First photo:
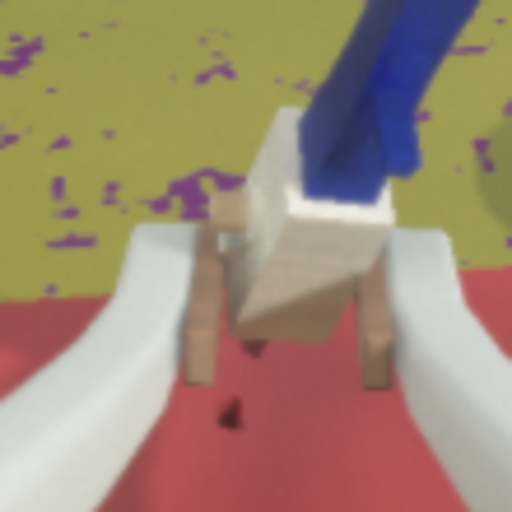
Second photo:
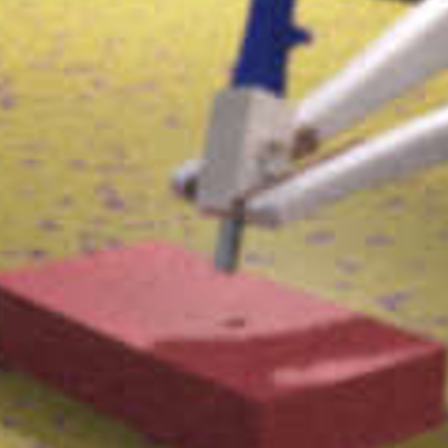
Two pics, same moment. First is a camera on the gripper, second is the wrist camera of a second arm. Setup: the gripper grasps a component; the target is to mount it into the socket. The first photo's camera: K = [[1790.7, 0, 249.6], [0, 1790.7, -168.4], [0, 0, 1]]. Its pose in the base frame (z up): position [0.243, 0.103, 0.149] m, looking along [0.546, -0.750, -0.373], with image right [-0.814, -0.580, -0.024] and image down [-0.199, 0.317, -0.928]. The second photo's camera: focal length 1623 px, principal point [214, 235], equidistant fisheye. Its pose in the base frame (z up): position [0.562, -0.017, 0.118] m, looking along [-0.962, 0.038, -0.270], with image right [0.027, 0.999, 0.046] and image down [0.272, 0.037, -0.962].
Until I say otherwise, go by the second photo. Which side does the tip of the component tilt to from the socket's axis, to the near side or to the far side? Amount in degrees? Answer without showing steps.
Near side, 26.8°
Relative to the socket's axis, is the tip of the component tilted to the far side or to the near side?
Near side
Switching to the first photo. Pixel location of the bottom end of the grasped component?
[248, 337]
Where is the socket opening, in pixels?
[229, 413]
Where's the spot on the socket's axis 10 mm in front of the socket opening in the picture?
[226, 324]
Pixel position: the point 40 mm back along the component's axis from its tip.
[381, 76]
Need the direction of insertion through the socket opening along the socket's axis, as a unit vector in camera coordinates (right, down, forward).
[0.02, 0.93, 0.37]
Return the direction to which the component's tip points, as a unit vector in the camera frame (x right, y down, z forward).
[-0.25, 0.69, 0.68]
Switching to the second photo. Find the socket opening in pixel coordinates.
[236, 323]
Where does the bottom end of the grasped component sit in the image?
[225, 272]
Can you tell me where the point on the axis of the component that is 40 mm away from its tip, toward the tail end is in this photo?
[268, 27]
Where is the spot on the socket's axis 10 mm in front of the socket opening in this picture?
[239, 261]
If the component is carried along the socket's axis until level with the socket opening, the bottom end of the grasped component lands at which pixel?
[223, 321]
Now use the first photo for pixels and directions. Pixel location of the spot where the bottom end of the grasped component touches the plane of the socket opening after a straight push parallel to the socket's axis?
[250, 406]
